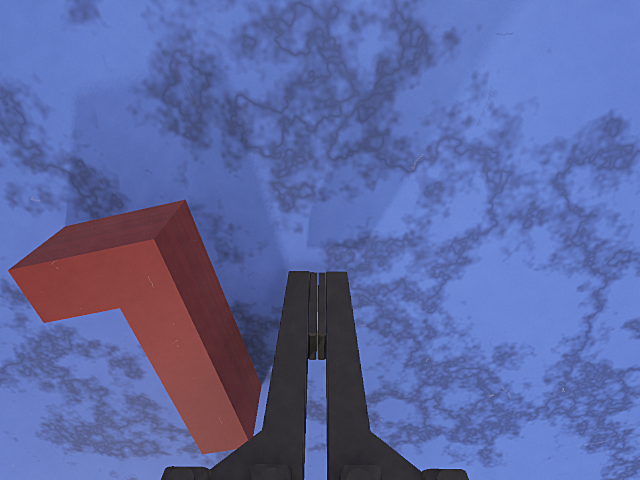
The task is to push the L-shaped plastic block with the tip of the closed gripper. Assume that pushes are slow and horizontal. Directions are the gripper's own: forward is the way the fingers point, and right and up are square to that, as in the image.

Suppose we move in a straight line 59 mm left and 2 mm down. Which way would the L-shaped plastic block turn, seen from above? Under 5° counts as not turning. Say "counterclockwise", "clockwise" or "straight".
counterclockwise

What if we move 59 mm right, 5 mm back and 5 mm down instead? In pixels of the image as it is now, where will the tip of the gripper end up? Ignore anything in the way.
(518, 311)

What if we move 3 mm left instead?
(306, 283)

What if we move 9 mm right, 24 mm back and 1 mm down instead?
(351, 351)

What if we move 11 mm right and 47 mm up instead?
(367, 126)
